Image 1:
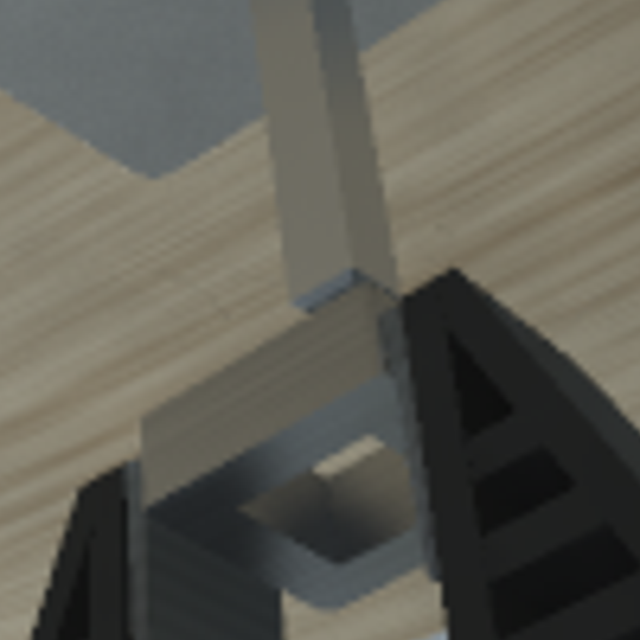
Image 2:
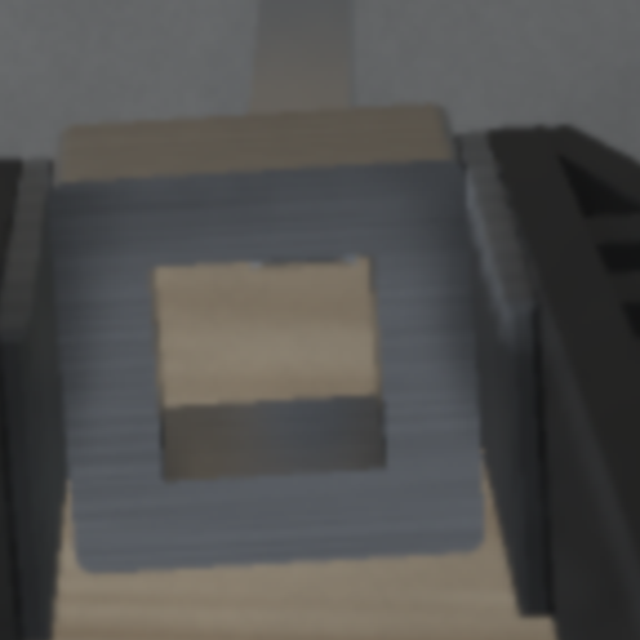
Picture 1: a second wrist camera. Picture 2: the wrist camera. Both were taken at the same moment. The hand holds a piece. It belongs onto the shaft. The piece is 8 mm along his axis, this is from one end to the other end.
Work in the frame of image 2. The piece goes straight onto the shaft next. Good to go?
No. Swing the piece's rear end 3° to the left and 5° away from the viewer, pivoting on its leading end. Then guide it straight on.
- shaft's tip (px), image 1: [346, 308]
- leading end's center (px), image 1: [340, 412]
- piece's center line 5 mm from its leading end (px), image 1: [348, 466]
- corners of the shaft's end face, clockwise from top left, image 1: [302, 310], [351, 282], [390, 306], [341, 333]
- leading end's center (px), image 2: [263, 299]
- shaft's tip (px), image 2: [300, 225]
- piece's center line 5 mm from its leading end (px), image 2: [266, 340]
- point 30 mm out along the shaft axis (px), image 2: [287, 528]
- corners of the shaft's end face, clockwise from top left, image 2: [256, 189], [337, 185], [343, 260], [262, 264]
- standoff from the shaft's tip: 8.6 mm
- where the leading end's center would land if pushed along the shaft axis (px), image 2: [268, 225]
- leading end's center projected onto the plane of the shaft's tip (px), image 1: [327, 318]

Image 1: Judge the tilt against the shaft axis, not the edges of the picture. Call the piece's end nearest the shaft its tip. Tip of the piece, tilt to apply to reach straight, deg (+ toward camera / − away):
6°

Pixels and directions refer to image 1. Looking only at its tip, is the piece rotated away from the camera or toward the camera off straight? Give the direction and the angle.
Away from the camera, 6°
